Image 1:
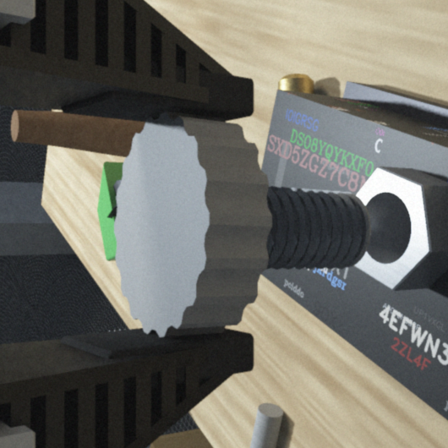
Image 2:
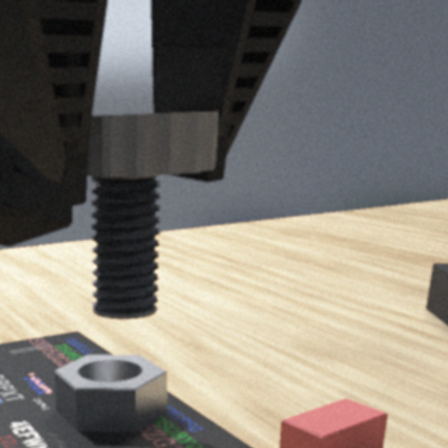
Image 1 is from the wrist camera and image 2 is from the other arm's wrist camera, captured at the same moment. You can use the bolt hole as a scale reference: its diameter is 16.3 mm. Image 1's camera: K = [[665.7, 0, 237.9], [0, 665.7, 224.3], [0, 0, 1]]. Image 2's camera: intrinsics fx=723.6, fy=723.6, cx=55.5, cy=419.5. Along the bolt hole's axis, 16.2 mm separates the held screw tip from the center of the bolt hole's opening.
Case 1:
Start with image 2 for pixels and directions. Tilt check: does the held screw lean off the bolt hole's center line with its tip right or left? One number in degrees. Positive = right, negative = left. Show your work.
Tip at (124, 311)
30 mm back along its center line: (125, 178)
If it were straight, that would be at (123, 178)
The difference has a component of 2.5 px right
At about 4.58 px/mm, that's 2.5 / 4.58 = 0.5 mm
Its tail end leans asin(0.5 / 30) = 1° that way, so its tip points left
Final answer: -1
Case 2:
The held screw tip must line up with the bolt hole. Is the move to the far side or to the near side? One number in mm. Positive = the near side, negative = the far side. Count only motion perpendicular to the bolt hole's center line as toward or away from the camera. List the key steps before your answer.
Image 2: tip at (124, 311), bolt hole at (110, 370)
Image 1: tip at (346, 230), bolt hole at (384, 227)
Let g be the gap along the axis, d the offset away from image 2's camera, and s the offset to the right in image 2
s ≈ 3.8 mm
In image 2 it looks 13.7 mm out along the axis: 0.94 g + 0.35 d = 13.7
In image 1 it looks 0.5 mm across the axis (down is positive): -0.72 d - 0.69 s = 0.5
Solving: g = 16.2 mm, d = -4.3 mm
Final answer: -4.3
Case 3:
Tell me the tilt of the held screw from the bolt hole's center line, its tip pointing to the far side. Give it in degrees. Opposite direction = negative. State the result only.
-1
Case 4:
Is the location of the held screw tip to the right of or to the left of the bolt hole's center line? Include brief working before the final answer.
Tip at (124, 311), bolt hole at (110, 370)
Gap along the axis ≈ 16.2 mm
Pushed straight in, it lands at (125, 376)
Its miss has a component of 15.5 px right
Scale that way ≈ 4.05 px/mm
Offset = 15.5 / 4.05 = 3.8 mm
Final answer: right
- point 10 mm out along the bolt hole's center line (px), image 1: (350, 227)
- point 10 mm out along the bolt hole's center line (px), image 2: (109, 332)
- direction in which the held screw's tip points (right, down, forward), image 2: [0.03, 0.92, 0.38]
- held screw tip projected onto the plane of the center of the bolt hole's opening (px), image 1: (403, 229)
